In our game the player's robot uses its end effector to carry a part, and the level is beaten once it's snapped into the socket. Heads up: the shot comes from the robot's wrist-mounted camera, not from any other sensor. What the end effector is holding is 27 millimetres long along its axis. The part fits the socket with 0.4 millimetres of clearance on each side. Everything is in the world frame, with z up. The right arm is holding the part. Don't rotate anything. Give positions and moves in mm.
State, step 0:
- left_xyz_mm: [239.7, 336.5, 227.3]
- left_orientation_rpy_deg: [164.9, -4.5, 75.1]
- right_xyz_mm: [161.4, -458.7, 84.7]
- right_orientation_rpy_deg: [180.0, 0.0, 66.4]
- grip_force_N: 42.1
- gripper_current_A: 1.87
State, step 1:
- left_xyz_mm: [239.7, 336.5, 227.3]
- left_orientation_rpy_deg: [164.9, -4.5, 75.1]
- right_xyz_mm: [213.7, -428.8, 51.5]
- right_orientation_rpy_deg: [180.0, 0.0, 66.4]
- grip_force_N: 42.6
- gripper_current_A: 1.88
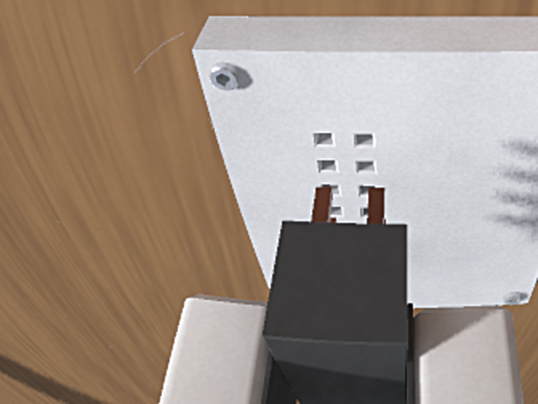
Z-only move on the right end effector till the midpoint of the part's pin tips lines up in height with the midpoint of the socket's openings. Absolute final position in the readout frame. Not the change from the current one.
[213.7, -428.8, 28.8]
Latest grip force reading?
42.6 N
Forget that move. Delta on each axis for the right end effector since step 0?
[52.3, 29.9, -33.2]
